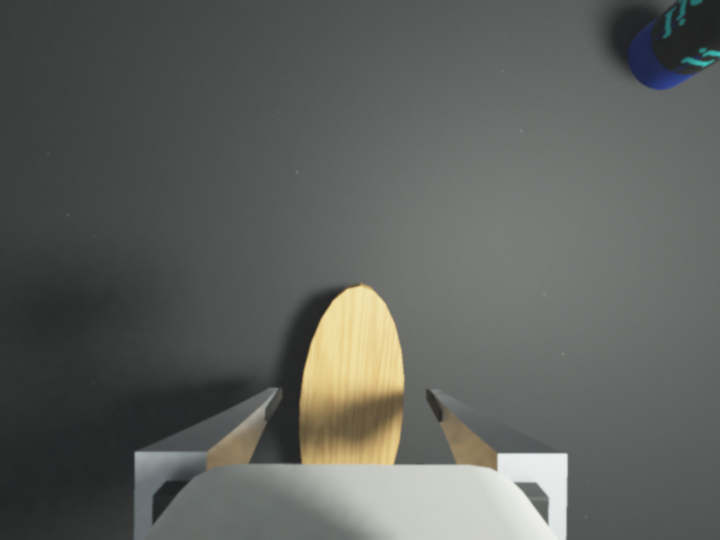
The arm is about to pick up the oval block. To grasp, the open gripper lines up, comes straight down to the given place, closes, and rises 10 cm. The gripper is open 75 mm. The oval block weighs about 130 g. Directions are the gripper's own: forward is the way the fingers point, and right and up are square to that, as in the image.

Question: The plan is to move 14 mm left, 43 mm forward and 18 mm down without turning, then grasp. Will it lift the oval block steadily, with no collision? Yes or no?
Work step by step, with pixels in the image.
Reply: Open fingertips: [278, 391] and [389, 392]
Their height above the table: 2 mm
Way in: a finger hits the oval block at [397, 422].
Answer: No

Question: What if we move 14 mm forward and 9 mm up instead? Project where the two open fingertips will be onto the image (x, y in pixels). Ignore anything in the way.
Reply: [288, 365] and [419, 366]

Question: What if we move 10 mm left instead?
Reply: [263, 392] and [407, 393]

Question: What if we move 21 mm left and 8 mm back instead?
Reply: [234, 399] and [387, 401]

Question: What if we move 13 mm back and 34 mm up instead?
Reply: [275, 333] and [434, 335]

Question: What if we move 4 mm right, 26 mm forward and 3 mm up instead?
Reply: [300, 368] and [422, 370]

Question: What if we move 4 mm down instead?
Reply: [282, 400] and [425, 401]
